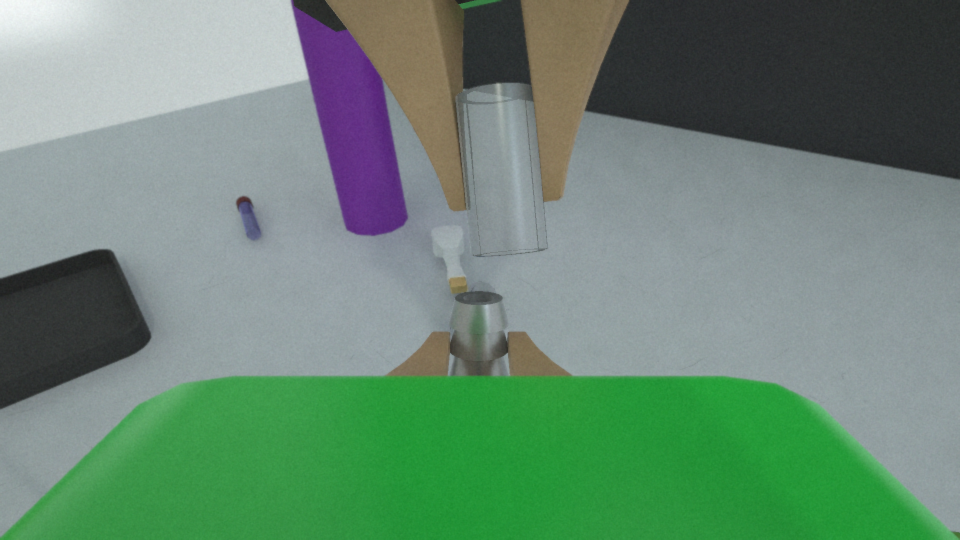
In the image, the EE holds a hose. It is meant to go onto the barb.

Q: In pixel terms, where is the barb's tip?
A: (478, 297)
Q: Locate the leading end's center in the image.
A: (509, 252)
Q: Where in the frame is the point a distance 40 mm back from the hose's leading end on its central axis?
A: (495, 95)
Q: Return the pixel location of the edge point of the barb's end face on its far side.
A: (479, 291)
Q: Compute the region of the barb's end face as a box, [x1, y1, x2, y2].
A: [454, 291, 502, 305]
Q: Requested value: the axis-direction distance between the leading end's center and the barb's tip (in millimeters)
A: 8.5 mm
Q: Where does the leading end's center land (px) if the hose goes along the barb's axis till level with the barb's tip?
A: (509, 283)
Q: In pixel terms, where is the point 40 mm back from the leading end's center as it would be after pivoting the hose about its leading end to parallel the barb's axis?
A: (512, 90)
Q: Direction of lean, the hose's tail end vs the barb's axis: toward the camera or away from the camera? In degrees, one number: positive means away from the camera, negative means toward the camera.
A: +8.7
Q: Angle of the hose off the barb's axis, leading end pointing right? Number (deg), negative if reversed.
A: +5.9
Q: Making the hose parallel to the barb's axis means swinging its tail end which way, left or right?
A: Right
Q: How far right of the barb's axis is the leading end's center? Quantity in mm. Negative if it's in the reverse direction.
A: +7.7
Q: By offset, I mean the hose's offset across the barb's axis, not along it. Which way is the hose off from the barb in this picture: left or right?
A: right
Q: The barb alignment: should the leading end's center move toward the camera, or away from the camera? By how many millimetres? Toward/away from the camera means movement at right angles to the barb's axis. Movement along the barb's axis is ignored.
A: Toward, 12.9 mm
